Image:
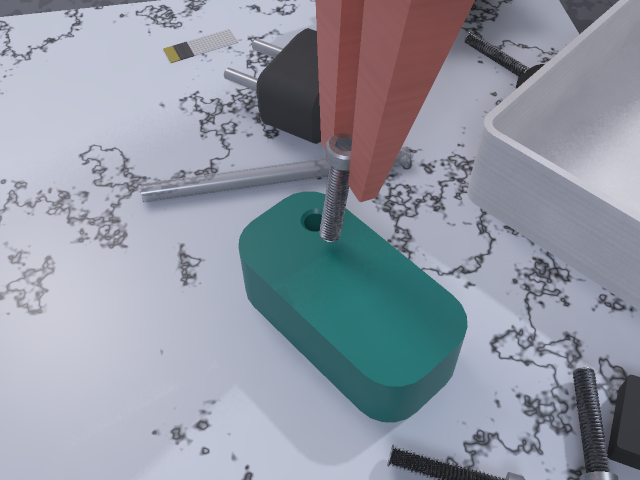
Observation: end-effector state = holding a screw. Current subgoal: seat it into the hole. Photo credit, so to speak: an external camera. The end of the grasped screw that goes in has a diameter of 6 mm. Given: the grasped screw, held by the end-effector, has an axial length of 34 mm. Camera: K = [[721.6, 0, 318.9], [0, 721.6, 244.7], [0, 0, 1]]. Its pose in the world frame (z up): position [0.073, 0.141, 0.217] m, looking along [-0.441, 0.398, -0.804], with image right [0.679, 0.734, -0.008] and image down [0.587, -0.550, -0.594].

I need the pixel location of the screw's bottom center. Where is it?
x=329, y=234

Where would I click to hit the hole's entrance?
x=315, y=220

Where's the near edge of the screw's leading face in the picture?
x=329, y=242

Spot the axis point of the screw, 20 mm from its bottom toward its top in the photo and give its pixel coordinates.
x=338, y=184

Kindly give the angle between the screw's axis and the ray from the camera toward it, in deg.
41°

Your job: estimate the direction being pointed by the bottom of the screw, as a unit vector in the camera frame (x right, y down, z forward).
[-0.10, 0.63, 0.77]

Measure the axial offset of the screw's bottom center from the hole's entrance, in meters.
0.004 m

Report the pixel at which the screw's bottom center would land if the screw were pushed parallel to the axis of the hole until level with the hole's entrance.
x=329, y=243

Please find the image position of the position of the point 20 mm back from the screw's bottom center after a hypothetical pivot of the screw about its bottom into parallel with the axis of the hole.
x=329, y=187

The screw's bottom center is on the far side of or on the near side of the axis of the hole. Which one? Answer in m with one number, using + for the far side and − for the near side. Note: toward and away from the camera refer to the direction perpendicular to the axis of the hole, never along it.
-0.008

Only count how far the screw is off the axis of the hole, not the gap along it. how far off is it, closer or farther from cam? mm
closer, 8 mm

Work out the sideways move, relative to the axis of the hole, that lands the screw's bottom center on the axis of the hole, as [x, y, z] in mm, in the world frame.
[-9.0, 2.7, 0.0]

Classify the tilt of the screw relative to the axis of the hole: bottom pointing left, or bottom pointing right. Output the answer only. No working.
left

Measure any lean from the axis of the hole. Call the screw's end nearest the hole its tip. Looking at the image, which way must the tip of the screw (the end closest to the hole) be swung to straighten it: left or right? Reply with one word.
right

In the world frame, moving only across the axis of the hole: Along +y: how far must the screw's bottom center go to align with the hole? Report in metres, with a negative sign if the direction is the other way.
+0.003

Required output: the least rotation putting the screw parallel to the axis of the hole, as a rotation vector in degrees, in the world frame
[7, -2, 0]

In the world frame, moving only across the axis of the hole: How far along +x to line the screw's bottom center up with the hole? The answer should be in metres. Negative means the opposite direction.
-0.009

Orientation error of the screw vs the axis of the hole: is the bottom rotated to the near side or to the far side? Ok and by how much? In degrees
near side, 3°

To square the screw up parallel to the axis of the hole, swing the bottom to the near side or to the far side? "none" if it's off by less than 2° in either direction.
far side

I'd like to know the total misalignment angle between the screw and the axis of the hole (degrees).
7°
